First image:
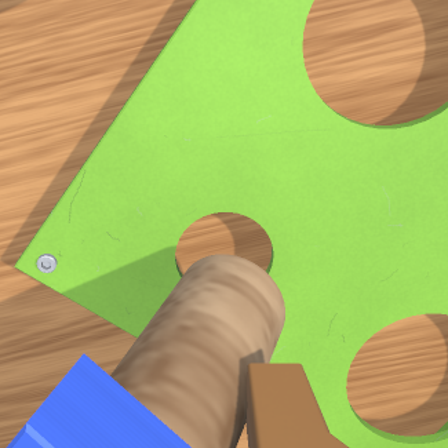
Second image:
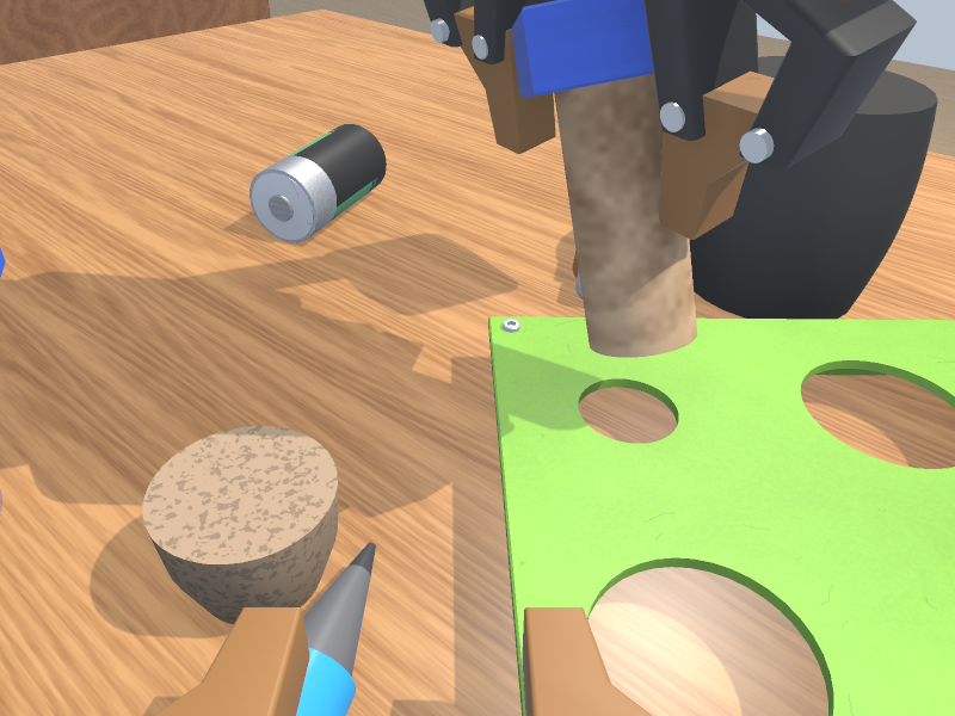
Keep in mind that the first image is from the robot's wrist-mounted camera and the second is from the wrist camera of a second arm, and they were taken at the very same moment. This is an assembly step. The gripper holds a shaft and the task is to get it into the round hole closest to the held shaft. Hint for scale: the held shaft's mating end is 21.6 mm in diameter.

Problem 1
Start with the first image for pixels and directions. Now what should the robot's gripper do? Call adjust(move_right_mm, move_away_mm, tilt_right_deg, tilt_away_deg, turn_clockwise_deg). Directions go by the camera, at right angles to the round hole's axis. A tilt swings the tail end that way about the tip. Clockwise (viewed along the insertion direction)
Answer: adjust(0.0, -0.1, 21, 3, 0)
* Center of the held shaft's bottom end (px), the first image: (230, 304)
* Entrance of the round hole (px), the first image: (224, 256)
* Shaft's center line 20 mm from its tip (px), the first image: (197, 365)
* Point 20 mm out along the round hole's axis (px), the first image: (231, 307)
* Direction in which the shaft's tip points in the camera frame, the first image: [0.36, -0.29, 0.89]
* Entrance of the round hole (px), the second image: (628, 409)
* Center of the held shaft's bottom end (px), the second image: (642, 338)
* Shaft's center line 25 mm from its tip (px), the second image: (628, 216)
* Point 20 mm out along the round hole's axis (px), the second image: (643, 333)
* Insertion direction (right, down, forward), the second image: [-0.03, 0.81, 0.59]
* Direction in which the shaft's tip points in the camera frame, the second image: [0.18, 0.93, 0.32]
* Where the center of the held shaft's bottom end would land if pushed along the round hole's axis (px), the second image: (627, 409)
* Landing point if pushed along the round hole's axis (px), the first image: (224, 257)
